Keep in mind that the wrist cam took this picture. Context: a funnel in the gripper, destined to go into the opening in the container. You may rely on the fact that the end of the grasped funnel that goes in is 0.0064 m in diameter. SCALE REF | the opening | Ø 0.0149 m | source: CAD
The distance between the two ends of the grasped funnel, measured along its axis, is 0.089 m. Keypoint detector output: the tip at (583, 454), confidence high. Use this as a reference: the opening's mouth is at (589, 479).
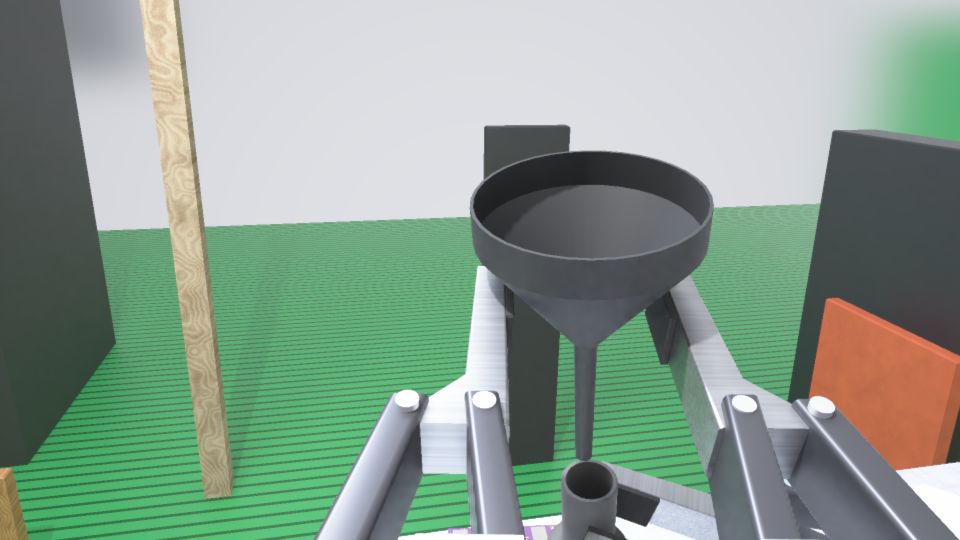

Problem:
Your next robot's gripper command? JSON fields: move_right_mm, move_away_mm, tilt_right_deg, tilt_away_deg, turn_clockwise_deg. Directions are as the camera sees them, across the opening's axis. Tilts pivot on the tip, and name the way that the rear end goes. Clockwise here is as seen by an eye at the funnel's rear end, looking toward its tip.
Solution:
{"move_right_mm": 1.9, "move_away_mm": -1.1, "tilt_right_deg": 0, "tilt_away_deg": 0, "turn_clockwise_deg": 0}
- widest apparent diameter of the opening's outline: 48 px
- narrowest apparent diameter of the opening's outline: 37 px
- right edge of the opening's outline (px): (613, 481)
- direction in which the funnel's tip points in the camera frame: [0.07, 0.84, 0.54]
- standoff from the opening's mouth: 10.0 mm
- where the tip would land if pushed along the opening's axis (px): (583, 476)
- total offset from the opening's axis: 2.2 mm
